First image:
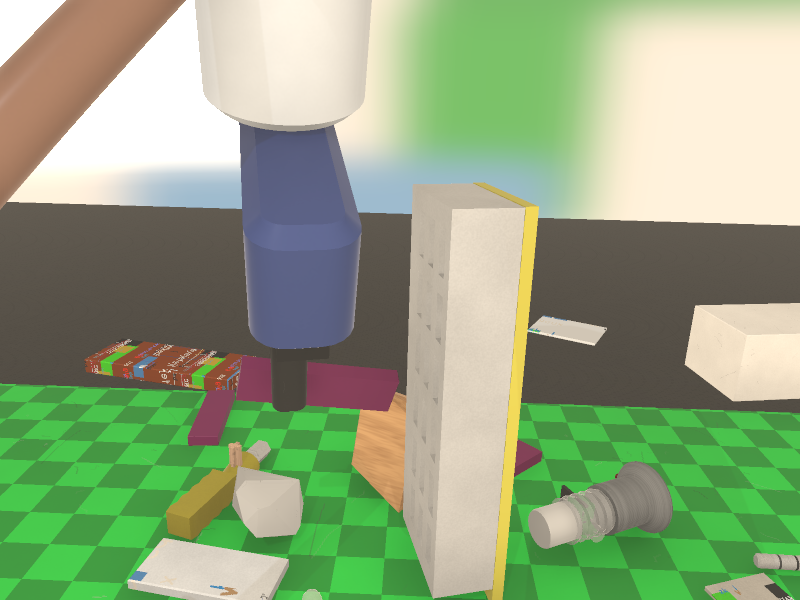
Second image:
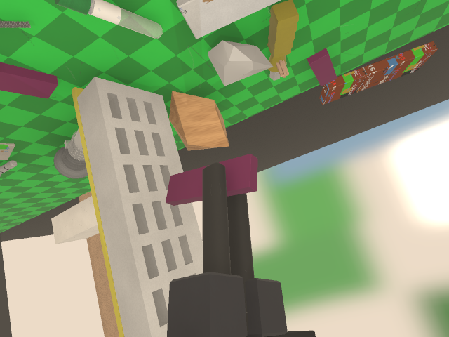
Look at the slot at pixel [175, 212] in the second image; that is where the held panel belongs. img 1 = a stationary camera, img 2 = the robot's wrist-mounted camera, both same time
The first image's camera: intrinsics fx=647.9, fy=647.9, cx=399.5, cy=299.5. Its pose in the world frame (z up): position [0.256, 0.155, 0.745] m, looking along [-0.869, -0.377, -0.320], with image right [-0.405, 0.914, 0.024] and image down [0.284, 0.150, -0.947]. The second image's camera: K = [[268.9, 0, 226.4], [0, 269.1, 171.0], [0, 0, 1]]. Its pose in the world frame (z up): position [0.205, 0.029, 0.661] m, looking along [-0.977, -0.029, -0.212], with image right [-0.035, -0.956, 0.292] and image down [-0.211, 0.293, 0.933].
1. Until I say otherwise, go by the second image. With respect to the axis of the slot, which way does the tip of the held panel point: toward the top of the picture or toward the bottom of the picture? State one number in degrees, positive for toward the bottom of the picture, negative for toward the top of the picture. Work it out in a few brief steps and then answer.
Tip at (171, 190)
50 mm back along its center line: (236, 176)
If it were straight, that would be at (233, 159)
The difference has a component of 16.8 px toward the bottom of the picture
At about 1.96 px/mm, that's 16.8 / 1.96 = 8.6 mm
Its rear end leans asin(8.6 / 50) = 10° that way, so its tip points toward the top of the picture
So: -10
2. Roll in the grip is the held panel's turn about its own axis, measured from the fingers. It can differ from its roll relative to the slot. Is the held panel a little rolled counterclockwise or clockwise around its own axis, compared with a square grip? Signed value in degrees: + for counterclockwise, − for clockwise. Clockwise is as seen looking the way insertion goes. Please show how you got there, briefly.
Across its tip, its midline runs from (169, 204) to (173, 177)
Square in the fingers, that would run from (169, 204) to (173, 177)
So it's rolled about 0°
So: 0
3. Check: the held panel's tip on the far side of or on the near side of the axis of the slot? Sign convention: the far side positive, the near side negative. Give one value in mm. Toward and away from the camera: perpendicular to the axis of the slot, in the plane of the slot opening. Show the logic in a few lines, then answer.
The second image: tip at (171, 190), slot at (175, 212)
The first image: tip at (392, 391), slot at (417, 352)
Let g be the gap along the axis, d the offset away from the second image's camera, and s the offset downward in the second image
s ≈ -13.8 mm
In the second image it looks 2.6 mm out along the axis: 0.68 g + 0.74 d + 0.04 s = 2.6
In the first image it looks 11.1 mm out along the axis: 0.97 g + 0.24 d - 0.04 s = 11.1
Solving: g = 12.7 mm, d = -7.4 mm
So: -7.4
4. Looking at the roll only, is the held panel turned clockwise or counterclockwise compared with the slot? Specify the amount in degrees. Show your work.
Across its tip, its midline runs from (169, 204) to (173, 177)
Matched to the slot, that would run from (173, 204) to (169, 176)
So it's rolled about 22° clockwise
So: 22° clockwise
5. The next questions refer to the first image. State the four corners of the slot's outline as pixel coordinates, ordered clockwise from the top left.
(416, 328), (420, 334), (419, 375), (415, 368)
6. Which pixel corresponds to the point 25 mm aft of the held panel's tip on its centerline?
(331, 386)
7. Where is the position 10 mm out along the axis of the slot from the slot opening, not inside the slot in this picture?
(394, 353)
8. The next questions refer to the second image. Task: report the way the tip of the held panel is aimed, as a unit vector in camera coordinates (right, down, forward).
[-0.78, 0.19, 0.59]
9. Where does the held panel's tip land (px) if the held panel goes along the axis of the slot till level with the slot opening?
(159, 196)
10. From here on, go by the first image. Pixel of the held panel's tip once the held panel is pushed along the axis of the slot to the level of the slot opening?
(423, 388)
